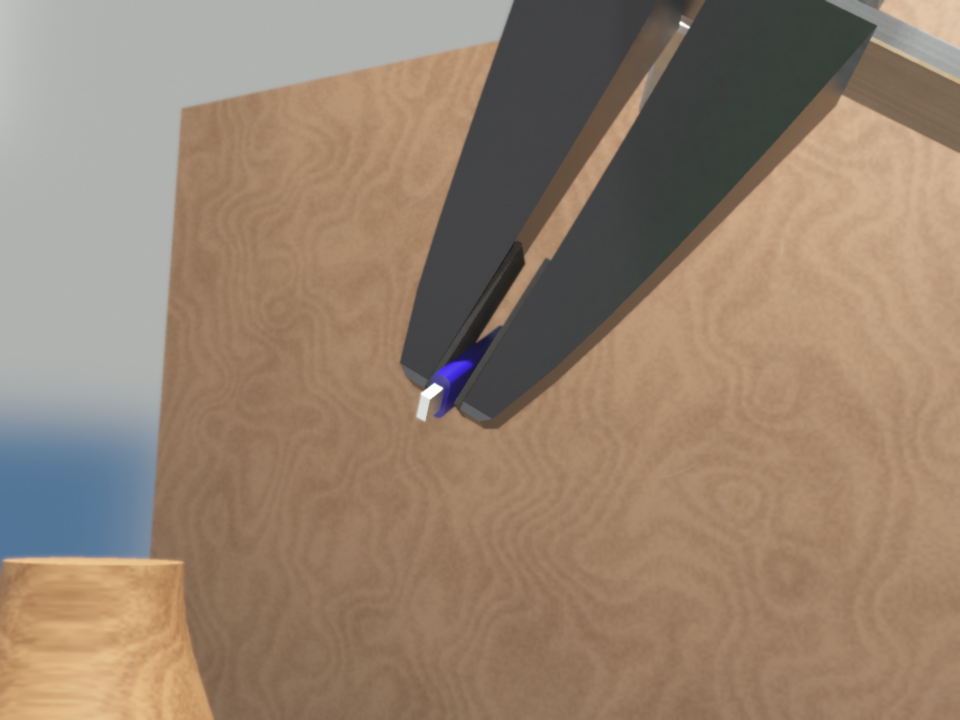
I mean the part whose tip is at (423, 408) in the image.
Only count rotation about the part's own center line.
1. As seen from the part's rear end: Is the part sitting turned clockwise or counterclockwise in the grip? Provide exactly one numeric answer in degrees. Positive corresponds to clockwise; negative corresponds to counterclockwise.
8
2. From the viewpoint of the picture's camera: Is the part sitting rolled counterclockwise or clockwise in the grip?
Counterclockwise
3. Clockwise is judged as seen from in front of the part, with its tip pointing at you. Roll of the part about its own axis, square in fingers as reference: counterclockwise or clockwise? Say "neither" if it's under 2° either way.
Counterclockwise
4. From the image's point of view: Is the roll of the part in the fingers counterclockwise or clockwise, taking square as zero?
Counterclockwise
